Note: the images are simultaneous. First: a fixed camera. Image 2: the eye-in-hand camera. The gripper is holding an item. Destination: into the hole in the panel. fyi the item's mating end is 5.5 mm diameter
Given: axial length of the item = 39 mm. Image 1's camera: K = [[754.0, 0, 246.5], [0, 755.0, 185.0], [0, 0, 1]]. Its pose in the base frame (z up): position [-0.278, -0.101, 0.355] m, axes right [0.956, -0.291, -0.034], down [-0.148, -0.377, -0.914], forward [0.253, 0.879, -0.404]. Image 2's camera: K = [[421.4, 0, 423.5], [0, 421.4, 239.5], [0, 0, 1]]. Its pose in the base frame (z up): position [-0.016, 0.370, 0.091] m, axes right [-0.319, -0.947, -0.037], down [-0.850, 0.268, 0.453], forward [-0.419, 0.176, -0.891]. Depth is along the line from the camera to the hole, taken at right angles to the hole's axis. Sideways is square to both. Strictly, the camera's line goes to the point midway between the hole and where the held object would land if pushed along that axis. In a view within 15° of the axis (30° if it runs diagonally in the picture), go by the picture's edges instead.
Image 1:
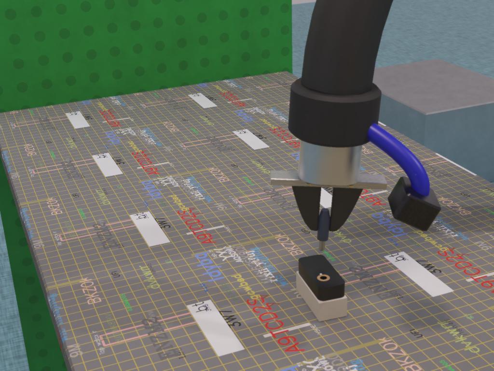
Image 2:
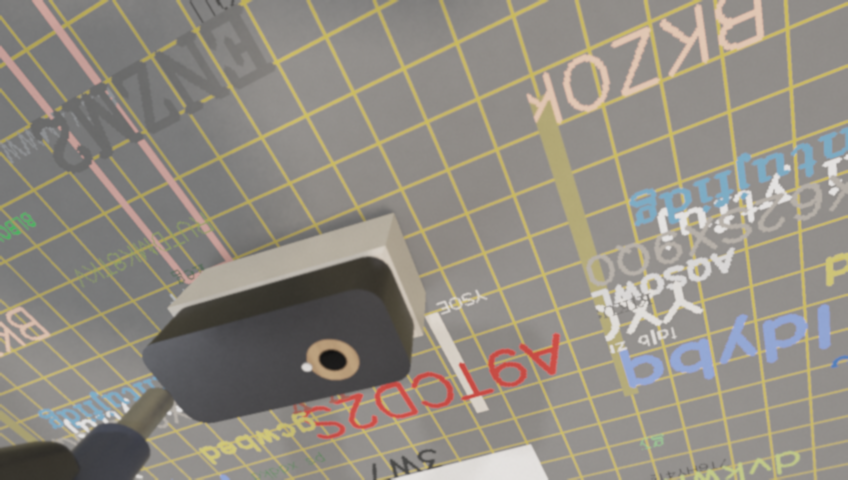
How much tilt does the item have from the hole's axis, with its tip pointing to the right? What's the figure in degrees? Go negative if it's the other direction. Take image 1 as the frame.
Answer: -4

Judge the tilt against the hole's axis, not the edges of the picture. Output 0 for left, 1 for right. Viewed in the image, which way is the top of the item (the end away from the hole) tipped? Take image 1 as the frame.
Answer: 1

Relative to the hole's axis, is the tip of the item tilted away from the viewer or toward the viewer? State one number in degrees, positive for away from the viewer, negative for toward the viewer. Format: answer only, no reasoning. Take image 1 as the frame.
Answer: -1

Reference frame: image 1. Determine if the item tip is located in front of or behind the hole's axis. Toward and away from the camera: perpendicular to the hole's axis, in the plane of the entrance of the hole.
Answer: Behind
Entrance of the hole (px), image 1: (323, 277)
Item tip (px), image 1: (321, 249)
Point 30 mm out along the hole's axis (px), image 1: (323, 246)
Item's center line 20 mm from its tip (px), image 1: (323, 229)
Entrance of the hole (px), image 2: (332, 360)
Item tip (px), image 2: (161, 395)
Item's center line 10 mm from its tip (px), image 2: (123, 440)
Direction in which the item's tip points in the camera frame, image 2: [0.04, -0.39, 0.92]
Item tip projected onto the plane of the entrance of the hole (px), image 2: (192, 355)
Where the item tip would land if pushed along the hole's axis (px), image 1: (321, 260)

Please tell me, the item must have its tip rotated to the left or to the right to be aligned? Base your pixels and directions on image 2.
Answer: To the left.
